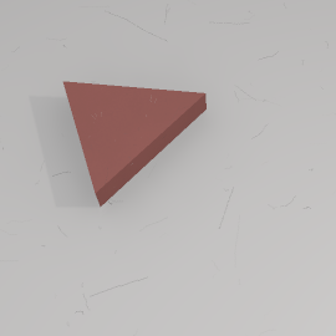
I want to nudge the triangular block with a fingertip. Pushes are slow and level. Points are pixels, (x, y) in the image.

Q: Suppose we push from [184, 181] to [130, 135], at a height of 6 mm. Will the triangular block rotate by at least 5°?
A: No.
